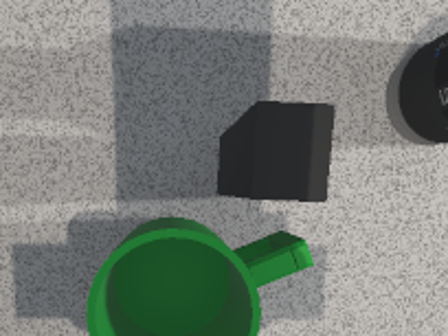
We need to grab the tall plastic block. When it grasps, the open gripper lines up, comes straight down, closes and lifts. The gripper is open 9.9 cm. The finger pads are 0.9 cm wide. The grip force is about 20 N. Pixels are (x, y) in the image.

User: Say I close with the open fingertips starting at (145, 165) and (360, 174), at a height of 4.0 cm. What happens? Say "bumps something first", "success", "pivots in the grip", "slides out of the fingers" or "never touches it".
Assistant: success
